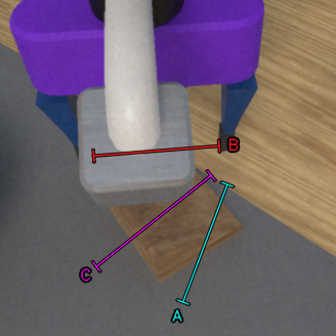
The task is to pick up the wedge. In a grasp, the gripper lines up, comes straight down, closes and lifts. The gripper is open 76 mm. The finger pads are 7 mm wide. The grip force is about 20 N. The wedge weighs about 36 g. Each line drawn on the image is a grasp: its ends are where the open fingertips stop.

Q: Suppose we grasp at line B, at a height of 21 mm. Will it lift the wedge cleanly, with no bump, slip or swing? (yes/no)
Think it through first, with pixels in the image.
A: Open fingertips: [93, 155] and [219, 145]
Way in: clear.
Between the pads: nothing. They close 10 mm short of it.
Answer: no
